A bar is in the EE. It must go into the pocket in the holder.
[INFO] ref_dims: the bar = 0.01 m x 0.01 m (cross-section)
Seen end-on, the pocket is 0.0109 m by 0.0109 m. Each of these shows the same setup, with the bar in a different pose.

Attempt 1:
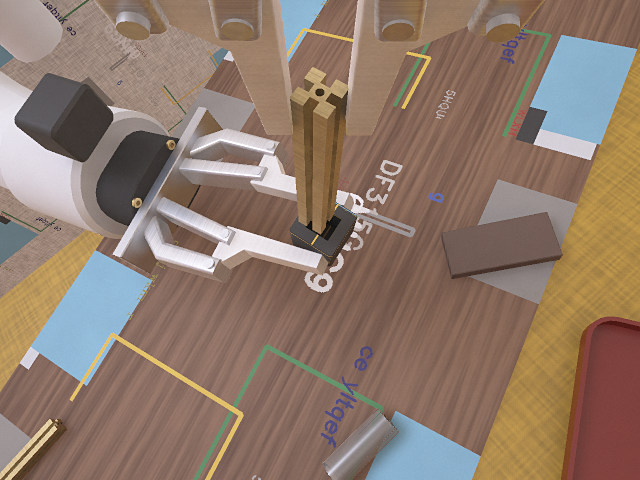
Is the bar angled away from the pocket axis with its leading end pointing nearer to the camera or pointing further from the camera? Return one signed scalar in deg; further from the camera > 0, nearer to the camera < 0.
-5
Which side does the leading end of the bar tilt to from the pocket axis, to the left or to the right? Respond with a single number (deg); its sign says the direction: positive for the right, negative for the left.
0

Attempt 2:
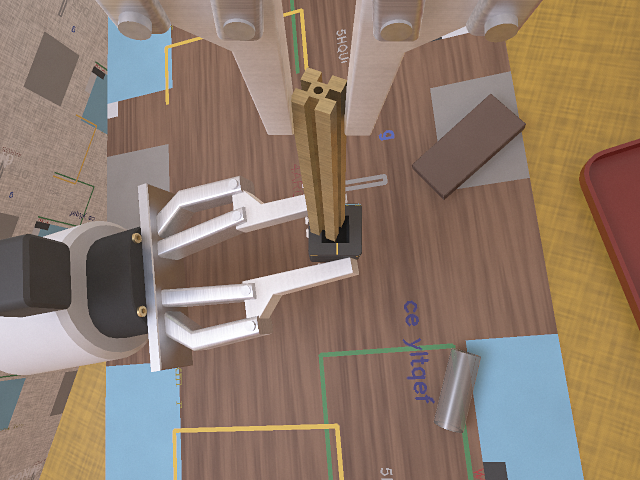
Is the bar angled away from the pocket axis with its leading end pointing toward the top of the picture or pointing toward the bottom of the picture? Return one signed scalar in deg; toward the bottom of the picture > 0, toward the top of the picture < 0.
12
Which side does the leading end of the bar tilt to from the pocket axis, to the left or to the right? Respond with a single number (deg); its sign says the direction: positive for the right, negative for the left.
2

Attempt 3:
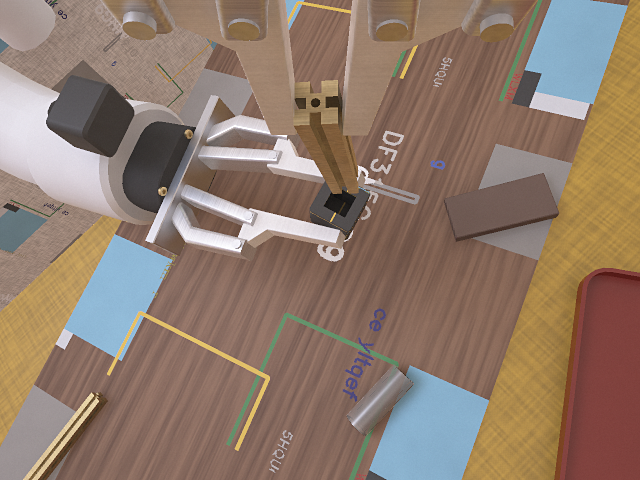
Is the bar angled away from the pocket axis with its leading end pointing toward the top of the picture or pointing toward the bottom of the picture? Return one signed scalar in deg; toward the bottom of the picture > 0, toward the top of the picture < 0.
-3
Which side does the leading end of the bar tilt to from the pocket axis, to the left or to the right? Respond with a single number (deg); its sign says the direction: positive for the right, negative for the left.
8
